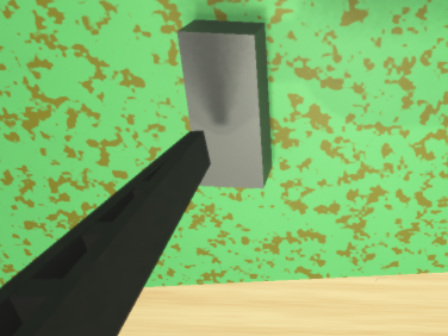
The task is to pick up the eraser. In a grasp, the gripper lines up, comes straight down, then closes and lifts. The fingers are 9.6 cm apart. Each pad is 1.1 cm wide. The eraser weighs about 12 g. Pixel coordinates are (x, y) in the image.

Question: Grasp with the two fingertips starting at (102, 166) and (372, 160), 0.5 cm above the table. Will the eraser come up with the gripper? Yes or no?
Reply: Yes
